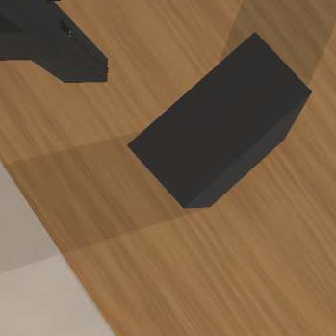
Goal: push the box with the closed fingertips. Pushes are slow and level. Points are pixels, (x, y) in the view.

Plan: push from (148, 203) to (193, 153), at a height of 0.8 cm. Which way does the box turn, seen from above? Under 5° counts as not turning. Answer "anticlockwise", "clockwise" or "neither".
clockwise
